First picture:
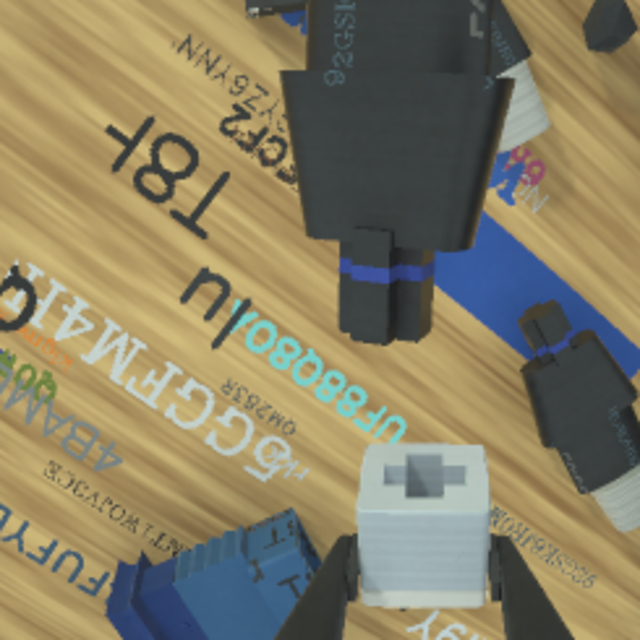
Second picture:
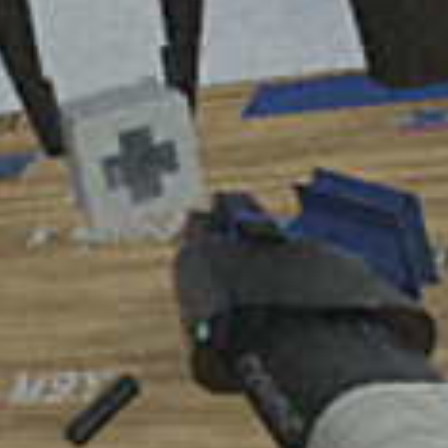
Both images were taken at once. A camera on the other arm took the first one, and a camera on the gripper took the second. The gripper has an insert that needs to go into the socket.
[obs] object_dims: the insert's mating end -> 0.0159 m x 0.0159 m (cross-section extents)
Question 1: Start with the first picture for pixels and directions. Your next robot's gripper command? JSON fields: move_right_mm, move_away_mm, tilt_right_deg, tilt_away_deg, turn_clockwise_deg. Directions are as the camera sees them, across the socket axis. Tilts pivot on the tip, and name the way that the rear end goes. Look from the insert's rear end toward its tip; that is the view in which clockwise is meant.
{"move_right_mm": 7.1, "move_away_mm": -8.3, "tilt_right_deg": -3, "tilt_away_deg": -6, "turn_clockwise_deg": -19}
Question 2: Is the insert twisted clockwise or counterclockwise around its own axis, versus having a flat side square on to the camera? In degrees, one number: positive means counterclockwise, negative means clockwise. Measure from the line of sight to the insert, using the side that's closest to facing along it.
-21
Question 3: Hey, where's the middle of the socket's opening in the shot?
(424, 475)
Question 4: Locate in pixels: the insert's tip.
(384, 332)
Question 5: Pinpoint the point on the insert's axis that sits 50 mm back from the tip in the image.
(394, 61)
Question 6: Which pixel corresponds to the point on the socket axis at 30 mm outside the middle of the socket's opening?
(424, 331)
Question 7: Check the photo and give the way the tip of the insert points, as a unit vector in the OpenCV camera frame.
[-0.04, 0.93, 0.37]
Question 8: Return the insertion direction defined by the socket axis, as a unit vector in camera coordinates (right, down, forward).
[0.00, 0.88, 0.47]
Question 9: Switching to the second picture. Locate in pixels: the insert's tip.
(223, 228)
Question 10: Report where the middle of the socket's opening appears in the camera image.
(140, 165)
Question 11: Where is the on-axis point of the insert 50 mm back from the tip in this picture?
(323, 355)
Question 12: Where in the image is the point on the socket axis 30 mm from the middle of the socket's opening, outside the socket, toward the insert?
(185, 205)
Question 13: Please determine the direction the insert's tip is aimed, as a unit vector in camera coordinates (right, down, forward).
[-0.46, -0.45, 0.76]
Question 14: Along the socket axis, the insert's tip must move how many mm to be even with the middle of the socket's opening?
26.4 mm
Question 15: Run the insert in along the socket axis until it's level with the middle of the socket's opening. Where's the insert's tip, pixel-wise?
(181, 191)
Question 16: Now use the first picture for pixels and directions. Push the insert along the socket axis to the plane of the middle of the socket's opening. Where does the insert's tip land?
(387, 453)
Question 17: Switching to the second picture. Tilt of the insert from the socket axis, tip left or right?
right
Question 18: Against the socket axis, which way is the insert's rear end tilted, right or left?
left
